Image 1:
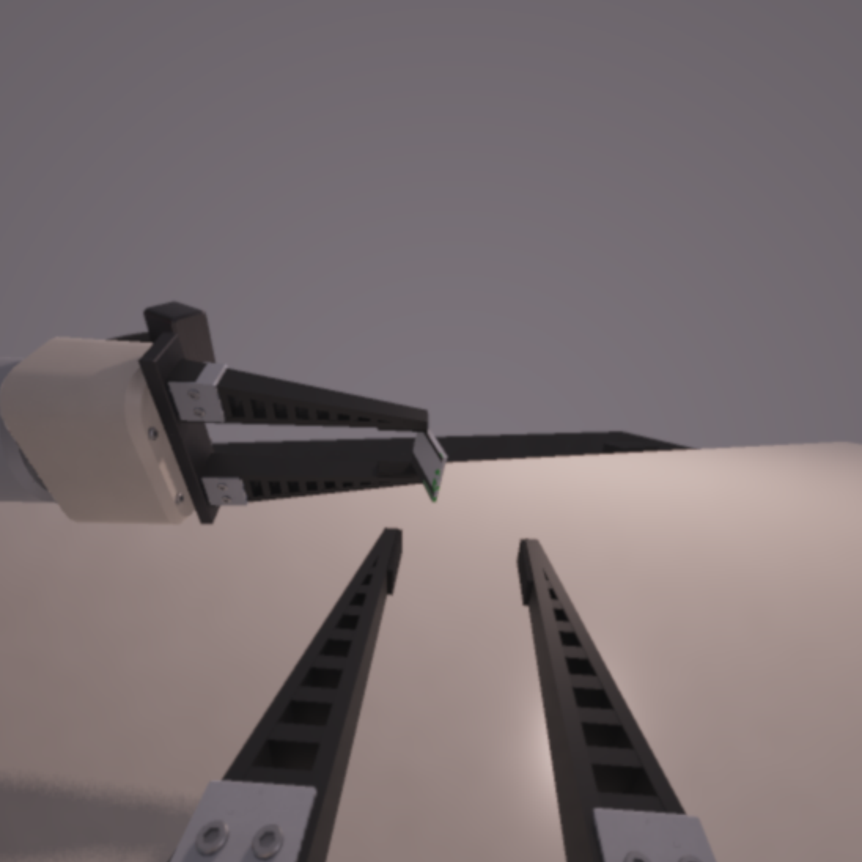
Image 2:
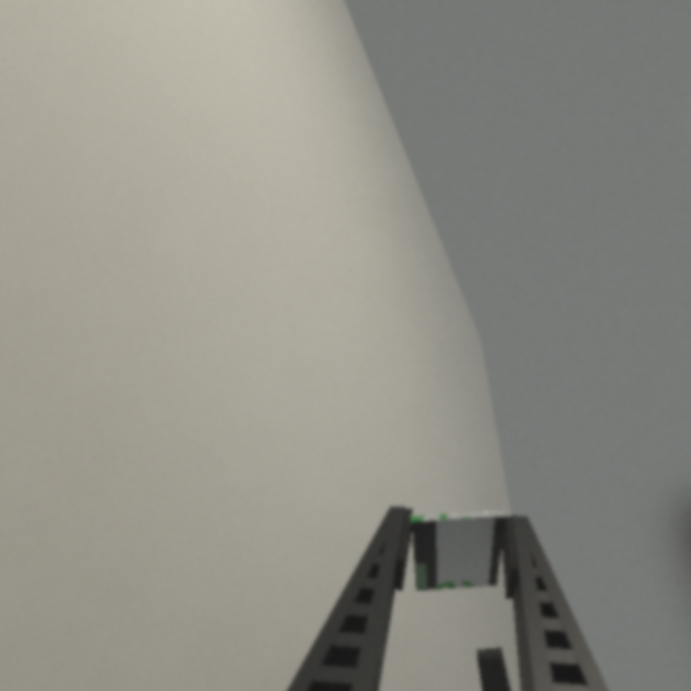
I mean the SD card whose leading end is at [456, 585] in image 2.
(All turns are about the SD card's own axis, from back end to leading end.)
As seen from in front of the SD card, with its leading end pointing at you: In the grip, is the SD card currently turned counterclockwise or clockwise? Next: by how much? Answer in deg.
7.7° clockwise
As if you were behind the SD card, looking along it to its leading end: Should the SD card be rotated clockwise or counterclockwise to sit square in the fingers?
Clockwise
